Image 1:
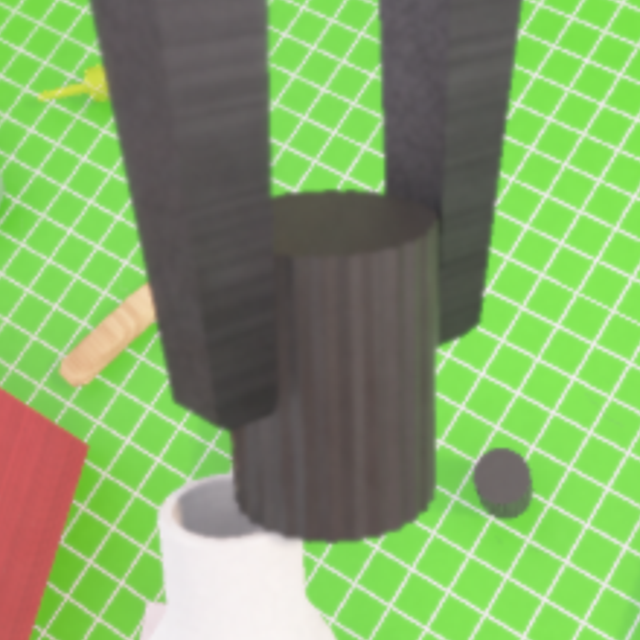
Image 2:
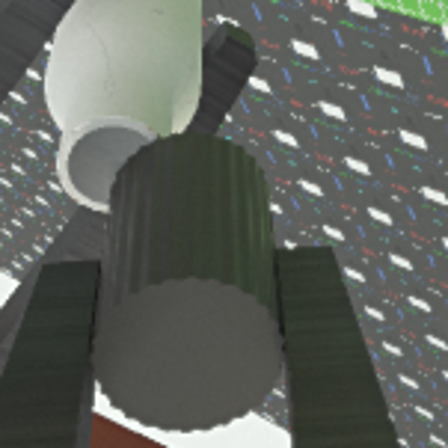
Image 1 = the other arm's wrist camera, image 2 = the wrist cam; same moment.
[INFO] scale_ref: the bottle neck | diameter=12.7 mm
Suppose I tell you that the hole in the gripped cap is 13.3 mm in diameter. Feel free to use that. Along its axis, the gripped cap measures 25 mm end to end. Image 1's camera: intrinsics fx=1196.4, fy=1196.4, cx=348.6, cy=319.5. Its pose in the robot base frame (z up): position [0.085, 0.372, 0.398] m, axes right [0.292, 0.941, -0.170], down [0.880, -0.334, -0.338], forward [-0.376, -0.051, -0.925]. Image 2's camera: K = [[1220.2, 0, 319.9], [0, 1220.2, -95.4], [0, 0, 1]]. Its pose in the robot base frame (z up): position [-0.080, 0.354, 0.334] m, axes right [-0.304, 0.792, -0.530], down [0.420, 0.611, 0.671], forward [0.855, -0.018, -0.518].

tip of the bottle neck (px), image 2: (113, 166)
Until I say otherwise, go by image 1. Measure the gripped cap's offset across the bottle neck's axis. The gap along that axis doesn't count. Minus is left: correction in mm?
-9.6 mm
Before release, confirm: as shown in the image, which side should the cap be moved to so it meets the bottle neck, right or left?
Left
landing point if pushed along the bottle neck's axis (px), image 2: (190, 198)
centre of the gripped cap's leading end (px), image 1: (335, 488)
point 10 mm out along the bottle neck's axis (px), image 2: (107, 219)
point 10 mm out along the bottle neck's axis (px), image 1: (222, 407)
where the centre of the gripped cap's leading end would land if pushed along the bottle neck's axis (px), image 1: (335, 493)
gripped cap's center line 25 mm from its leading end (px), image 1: (326, 225)
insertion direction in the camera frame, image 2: [-0.09, -0.36, 0.93]
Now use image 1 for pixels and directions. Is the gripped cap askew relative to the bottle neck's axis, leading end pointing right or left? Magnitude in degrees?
0°
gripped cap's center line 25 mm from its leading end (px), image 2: (188, 354)
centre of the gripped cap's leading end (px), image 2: (190, 201)
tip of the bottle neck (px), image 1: (229, 507)
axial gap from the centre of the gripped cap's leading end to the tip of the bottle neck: 0.6 mm
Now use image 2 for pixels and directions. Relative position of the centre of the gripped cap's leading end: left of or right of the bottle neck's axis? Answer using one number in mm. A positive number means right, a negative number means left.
8.8
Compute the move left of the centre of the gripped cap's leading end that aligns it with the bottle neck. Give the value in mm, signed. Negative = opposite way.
8.8
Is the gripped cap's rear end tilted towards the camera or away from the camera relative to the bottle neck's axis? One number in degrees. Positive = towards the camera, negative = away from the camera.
0
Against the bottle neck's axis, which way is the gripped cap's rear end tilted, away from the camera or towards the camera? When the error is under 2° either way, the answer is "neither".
neither
